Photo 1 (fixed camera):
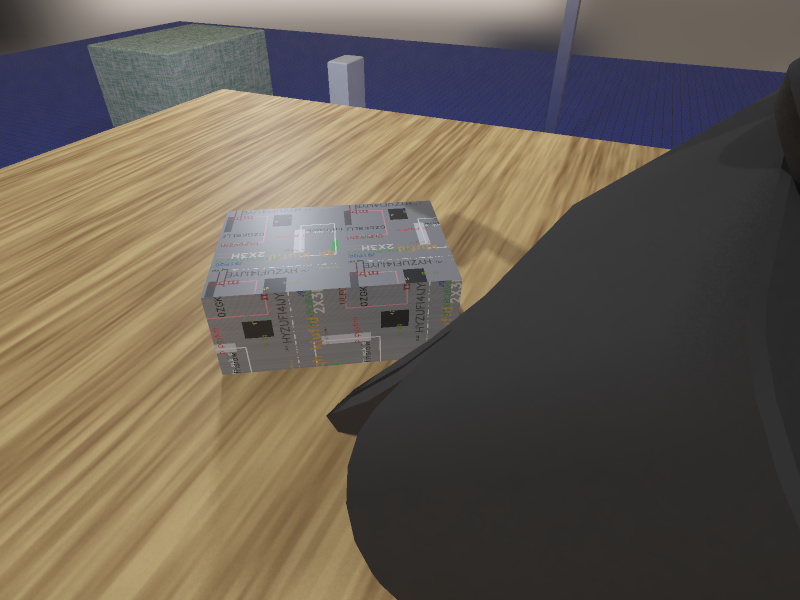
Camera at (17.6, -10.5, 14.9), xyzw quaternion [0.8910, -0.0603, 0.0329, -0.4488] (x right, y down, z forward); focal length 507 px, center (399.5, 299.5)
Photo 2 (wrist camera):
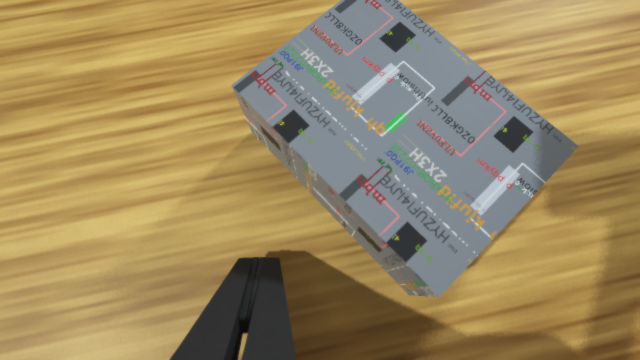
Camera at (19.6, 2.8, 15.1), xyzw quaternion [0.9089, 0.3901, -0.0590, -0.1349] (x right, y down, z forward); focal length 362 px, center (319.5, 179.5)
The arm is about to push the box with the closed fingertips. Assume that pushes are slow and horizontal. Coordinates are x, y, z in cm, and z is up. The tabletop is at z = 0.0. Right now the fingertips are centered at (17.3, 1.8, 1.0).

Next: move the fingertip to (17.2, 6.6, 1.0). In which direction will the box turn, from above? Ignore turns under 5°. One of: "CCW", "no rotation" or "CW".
no rotation

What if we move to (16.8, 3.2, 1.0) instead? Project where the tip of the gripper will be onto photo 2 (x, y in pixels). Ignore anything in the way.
(279, 227)
